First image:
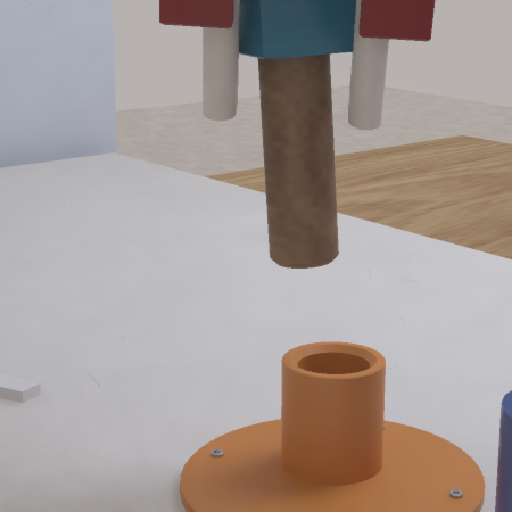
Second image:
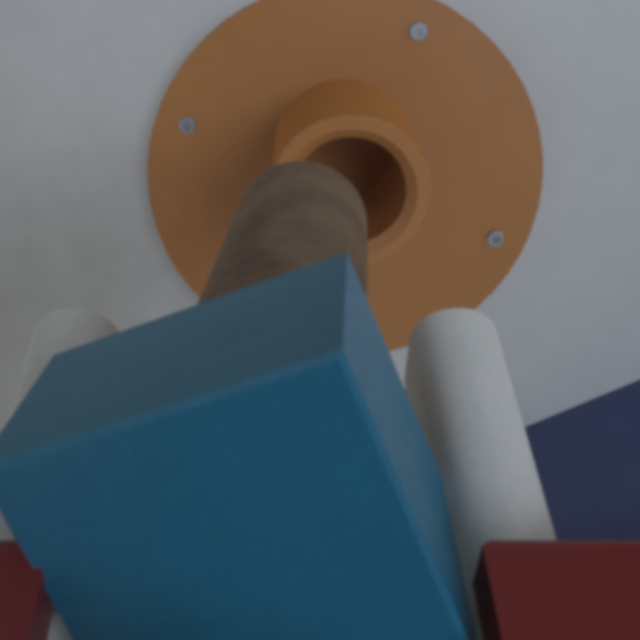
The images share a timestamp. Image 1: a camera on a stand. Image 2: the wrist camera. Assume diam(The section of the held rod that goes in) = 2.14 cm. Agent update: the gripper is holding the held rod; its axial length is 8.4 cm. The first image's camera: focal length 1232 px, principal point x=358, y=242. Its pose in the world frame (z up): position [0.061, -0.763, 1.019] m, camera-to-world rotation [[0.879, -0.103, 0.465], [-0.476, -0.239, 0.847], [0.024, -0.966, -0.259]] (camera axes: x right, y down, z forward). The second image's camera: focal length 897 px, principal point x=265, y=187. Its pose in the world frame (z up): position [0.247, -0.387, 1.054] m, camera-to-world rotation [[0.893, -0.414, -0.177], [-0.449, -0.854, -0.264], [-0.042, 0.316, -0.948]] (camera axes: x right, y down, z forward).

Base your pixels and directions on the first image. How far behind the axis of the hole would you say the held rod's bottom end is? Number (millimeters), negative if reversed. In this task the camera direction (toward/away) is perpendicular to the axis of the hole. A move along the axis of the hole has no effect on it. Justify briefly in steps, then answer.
The first image: tip at x=304, y=261, hole at x=333, y=358
The second image: tip at x=302, y=219, hole at x=350, y=194
Let g be the gap along the axis, d the offset away from the first image's camera, and s the offset to the right in the first image
s ≈ -9.6 mm
In the first image it looks 30.0 mm out along the axis: 0.94 g + 0.35 d = 30.0
In the second image it looks 2.9 mm out along the axis: 0.33 g - 0.93 d + 0.16 s = 2.9
Solving: g = 29.8 mm, d = 5.8 mm
Final answer: 5.8
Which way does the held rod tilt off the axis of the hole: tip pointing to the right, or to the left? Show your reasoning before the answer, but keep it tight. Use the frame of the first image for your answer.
Tip at x=304, y=261
50 mm back along its center line: x=296, y=100
If it were straight, that would be at x=306, y=100
The difference has a component of 10.6 px to the left
At about 3.34 px/mm, that's 10.6 / 3.34 = 3.2 mm
Its back end leans asin(3.2 / 50) = 4° that way, so its tip points to the right
Final answer: right
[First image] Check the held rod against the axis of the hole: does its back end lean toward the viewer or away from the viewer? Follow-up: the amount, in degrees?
1 degree away
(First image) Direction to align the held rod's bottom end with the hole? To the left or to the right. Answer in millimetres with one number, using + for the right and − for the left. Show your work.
Tip at x=304, y=261, hole at x=333, y=358
Gap along the axis ≈ 29.9 mm
Pushed straight in, it lands at x=303, y=352
Its miss has a component of 30.6 px to the left
Scale that way ≈ 3.19 px/mm
Offset = 30.6 / 3.19 = 9.6 mm
Final answer: 9.6
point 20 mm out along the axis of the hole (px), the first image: x=335, y=297
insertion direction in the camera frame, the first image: [-0.02, 0.97, 0.26]
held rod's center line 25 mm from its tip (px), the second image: x=290, y=278
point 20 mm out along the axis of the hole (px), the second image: x=355, y=230
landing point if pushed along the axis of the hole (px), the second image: x=302, y=166
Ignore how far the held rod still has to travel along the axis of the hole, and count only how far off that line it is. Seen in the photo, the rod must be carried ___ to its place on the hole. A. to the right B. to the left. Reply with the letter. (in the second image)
A
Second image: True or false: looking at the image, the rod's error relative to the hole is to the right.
False
